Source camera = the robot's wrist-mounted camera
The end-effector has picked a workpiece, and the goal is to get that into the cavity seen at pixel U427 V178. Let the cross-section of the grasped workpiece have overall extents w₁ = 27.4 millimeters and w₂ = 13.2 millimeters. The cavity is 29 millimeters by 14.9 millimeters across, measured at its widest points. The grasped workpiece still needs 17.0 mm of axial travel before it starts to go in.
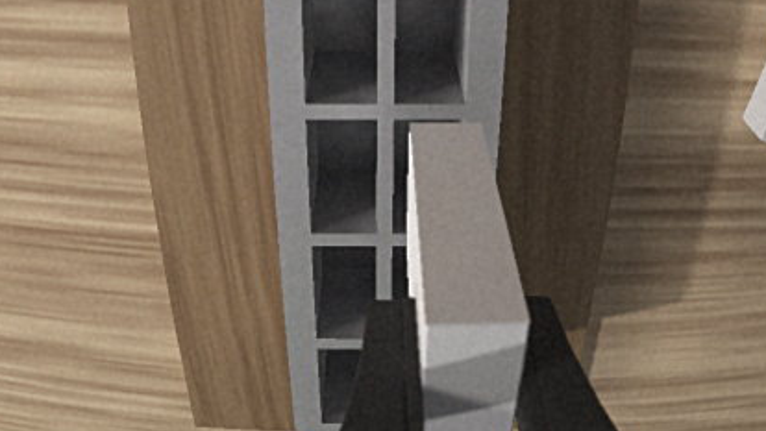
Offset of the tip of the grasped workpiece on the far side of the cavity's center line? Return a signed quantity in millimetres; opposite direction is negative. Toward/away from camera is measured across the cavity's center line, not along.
-8.5
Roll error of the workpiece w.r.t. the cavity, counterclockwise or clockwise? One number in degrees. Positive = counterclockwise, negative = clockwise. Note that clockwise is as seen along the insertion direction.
0
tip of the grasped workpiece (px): [442, 185]
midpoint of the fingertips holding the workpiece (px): [458, 313]
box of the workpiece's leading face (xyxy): [406, 122, 480, 243]
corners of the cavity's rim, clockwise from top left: [393, 119], [465, 119], [458, 233], [392, 233]
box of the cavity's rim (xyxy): [392, 119, 465, 233]
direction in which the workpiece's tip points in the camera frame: [0.00, -0.37, 0.93]
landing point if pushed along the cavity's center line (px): [436, 143]
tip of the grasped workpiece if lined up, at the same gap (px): [432, 223]
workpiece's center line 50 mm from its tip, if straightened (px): [467, 370]
